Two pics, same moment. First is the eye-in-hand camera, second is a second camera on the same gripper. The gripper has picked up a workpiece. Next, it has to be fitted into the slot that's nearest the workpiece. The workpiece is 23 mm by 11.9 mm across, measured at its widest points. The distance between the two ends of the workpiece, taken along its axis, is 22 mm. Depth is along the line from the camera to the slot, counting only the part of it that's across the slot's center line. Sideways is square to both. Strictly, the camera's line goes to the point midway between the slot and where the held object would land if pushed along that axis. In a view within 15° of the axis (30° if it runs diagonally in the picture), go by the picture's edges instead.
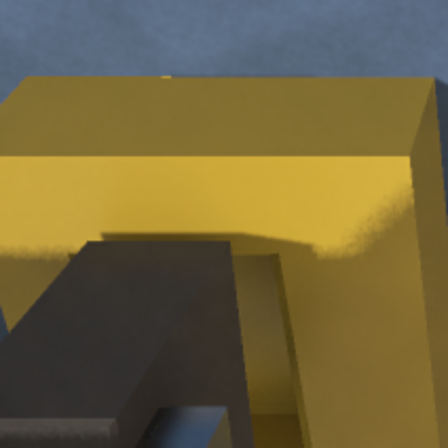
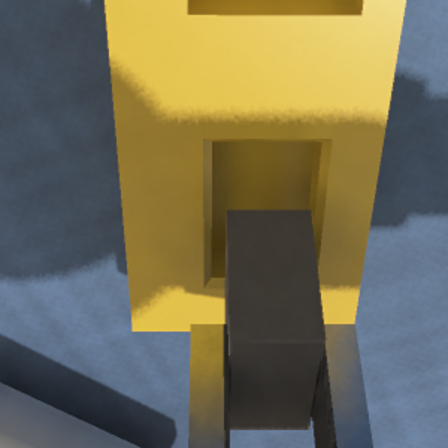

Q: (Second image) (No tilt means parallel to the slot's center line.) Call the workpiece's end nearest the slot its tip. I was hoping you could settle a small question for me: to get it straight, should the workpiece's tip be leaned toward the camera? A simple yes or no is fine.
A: No
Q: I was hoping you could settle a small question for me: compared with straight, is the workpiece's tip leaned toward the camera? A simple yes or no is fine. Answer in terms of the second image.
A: Yes
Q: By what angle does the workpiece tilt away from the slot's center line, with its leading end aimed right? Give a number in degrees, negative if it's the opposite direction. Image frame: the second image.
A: 0.6
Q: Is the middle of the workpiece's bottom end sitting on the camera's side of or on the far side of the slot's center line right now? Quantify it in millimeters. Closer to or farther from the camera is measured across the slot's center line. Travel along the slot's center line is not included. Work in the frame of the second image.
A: 5.7 mm to the far side
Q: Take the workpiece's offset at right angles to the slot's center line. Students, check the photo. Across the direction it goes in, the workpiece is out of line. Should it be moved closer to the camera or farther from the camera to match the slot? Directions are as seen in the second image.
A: Closer
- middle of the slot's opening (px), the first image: [201, 377]
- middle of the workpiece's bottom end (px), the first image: [176, 353]
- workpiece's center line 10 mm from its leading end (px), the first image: [126, 433]
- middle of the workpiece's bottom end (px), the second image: [264, 259]
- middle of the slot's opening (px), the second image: [263, 219]
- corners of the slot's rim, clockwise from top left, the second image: [211, 146], [323, 146], [308, 283], [211, 283]
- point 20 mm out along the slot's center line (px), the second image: [271, 317]
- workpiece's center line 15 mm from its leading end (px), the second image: [269, 343]
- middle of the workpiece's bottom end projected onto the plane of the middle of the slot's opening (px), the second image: [263, 247]
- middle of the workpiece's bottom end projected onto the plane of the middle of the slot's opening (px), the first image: [187, 330]
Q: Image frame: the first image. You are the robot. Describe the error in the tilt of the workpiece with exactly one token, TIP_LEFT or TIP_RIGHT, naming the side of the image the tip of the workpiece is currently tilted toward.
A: TIP_RIGHT
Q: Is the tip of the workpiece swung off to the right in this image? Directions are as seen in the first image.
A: Yes.
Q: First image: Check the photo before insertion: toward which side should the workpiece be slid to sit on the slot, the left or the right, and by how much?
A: The right, 2.8 mm
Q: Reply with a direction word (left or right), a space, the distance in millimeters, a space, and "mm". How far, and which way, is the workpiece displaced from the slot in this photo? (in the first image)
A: left 2.8 mm
